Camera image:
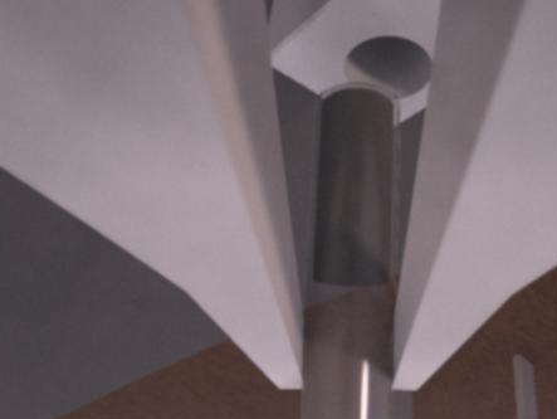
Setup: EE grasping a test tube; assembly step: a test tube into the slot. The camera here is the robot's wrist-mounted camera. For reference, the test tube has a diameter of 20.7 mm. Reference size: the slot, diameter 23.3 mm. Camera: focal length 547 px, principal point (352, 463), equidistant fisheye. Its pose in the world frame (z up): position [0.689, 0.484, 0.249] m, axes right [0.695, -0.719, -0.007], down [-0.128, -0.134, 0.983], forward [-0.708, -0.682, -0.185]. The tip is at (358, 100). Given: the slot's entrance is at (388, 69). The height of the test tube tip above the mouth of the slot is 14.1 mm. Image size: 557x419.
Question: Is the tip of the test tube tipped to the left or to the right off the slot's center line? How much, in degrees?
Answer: 3° right
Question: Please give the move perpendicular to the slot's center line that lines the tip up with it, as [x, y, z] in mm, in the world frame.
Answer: [5.2, -5.9, 0.0]
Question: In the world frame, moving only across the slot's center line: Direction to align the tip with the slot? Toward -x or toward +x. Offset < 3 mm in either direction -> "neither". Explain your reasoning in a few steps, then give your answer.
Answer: Move to the right ≈ 7.8 mm, along [0.73, -0.68, 0.00]
Move away from the viewer ≈ 0.8 mm, along [-0.68, -0.73, 0.00]
x: 7.8 × 0.73 + 0.8 × -0.68 = 5.2 mm
Final answer: +x
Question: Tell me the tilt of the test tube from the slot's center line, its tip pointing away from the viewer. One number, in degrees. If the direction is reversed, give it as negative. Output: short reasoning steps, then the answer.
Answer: If it were straight, the test tube would be seen about 41° from end-on
It's seen about 61° from end-on
Its rear end leans 61 - 41 = 20° away from the viewer, so its tip points toward the viewer
Final answer: -20
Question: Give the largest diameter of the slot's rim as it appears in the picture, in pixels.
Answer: 89
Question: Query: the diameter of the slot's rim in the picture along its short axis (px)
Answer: 64
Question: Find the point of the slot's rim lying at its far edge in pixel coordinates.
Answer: (388, 100)
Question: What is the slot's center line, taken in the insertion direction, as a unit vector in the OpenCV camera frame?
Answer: [0.01, -0.98, 0.18]
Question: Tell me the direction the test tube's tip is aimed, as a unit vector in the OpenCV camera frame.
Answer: [0.04, -0.99, -0.15]
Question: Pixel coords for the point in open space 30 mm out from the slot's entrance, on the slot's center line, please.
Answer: (392, 145)
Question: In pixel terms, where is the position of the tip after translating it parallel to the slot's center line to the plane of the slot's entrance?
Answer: (358, 67)
